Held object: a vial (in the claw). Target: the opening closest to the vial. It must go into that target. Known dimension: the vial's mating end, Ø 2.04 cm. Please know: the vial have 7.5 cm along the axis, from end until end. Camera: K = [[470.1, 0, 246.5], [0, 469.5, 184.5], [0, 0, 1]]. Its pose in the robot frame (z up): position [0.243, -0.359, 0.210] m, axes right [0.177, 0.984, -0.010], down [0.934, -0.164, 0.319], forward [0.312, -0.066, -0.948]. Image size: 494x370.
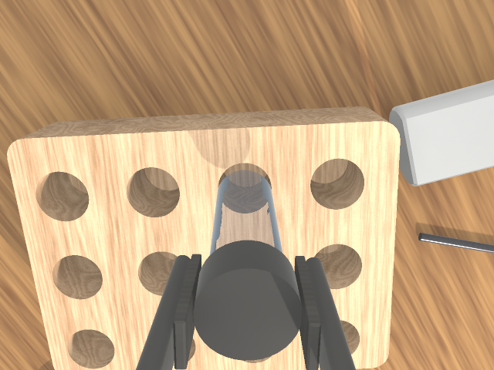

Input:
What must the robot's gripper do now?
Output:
Shift the vial 0.9 mm away from the camera. Then slide it straight in.
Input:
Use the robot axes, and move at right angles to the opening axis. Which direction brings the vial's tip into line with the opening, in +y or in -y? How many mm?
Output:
-y, 0.2 mm
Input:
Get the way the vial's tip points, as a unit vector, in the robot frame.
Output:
[-0.03, -0.02, -1.00]
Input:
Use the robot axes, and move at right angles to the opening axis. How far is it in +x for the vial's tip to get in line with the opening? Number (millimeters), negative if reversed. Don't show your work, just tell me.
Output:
0.8
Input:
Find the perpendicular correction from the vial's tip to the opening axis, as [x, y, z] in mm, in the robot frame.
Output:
[0.8, -0.2, 0.0]
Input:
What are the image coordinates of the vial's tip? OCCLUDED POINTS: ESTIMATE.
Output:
(244, 195)
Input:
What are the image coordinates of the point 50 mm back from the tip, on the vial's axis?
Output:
(246, 261)
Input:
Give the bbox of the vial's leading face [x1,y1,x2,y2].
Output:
[220, 171, 269, 217]
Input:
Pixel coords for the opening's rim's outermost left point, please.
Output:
(218, 187)
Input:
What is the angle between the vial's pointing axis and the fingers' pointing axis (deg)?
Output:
3.8°
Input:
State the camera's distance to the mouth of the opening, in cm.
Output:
18.5 cm
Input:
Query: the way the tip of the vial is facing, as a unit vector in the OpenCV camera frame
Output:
[-0.02, -0.34, 0.94]
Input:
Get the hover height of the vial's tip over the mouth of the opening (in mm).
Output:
9.7 mm
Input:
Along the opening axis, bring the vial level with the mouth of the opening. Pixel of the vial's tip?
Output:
(244, 186)
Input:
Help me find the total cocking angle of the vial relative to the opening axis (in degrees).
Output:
2.1°
